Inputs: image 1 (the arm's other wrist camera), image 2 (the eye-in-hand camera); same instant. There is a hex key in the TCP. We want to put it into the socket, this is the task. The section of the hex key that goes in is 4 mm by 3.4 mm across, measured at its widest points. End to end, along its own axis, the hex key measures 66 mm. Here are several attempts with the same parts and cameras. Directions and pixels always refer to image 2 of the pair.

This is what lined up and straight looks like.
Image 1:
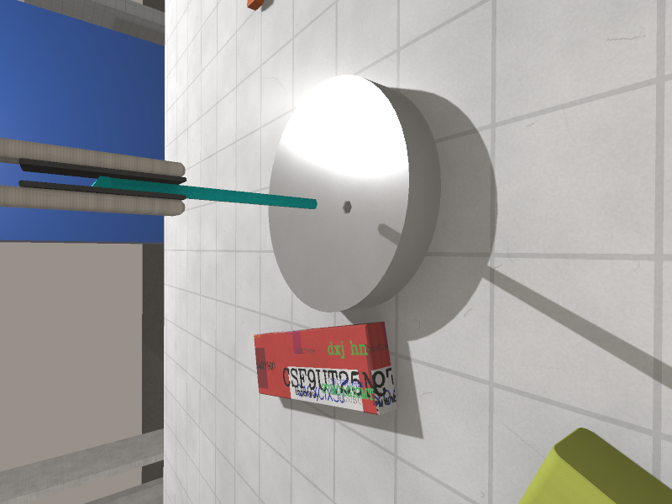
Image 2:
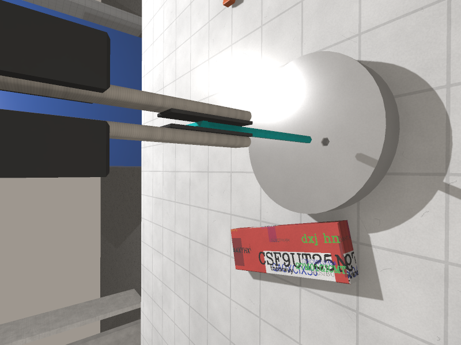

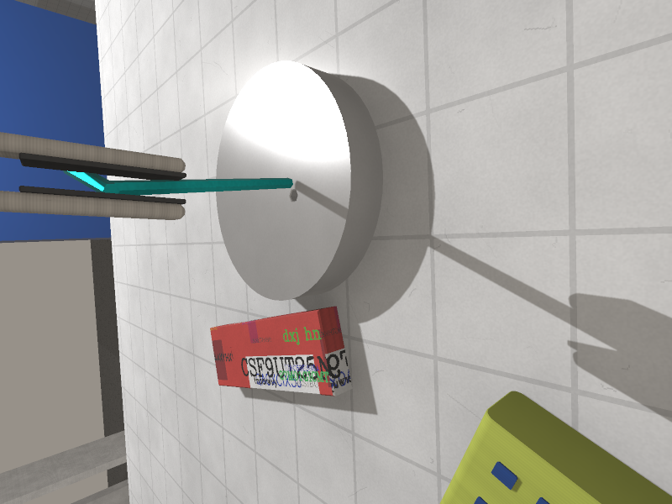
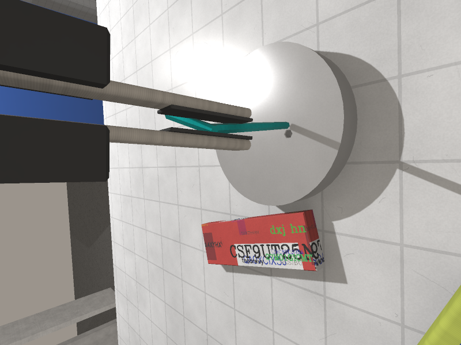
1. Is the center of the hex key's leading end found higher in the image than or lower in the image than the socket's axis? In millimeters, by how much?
4.6 mm higher
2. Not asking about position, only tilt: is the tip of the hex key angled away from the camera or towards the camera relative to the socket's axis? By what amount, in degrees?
10.8° away

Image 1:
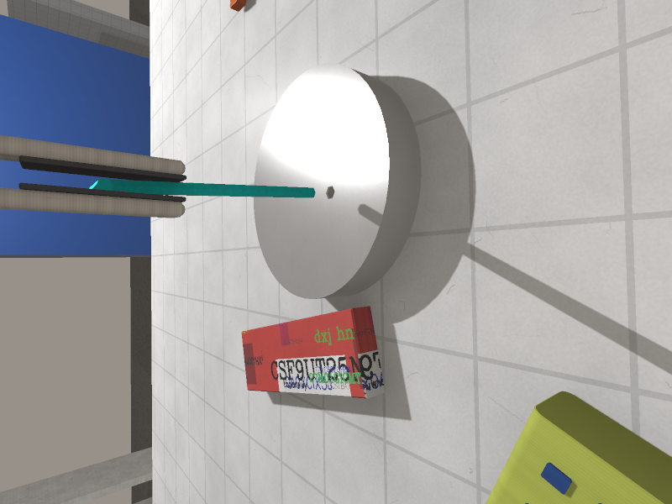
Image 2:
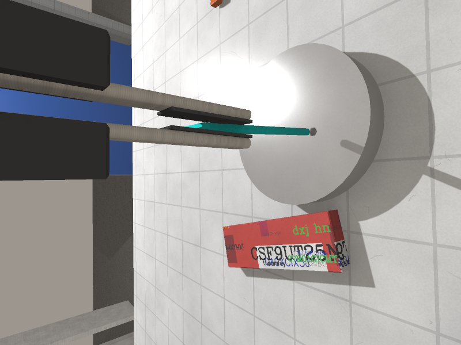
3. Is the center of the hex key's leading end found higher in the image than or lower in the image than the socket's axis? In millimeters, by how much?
0.6 mm lower

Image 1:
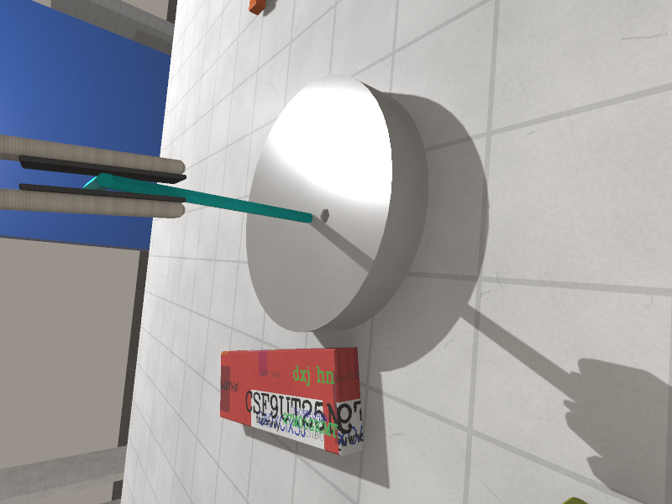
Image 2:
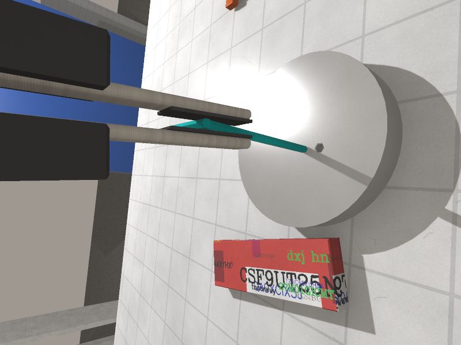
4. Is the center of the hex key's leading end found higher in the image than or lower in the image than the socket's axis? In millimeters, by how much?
2.8 mm lower
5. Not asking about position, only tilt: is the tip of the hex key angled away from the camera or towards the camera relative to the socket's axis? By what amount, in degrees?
3.0° away

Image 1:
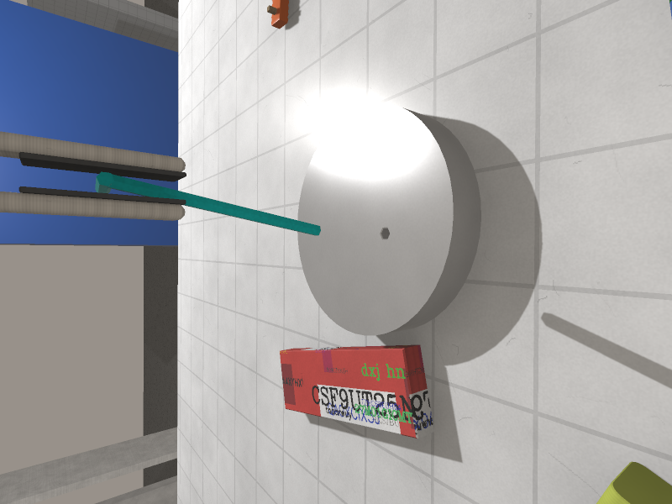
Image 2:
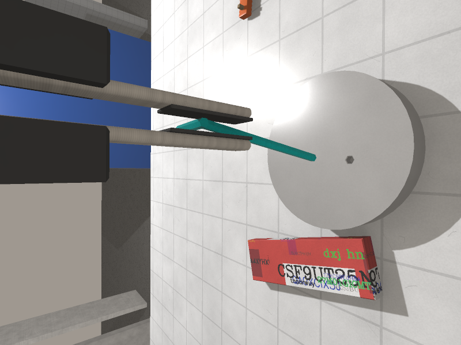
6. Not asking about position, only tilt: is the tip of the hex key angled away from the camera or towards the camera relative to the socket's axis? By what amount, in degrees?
5.0° towards
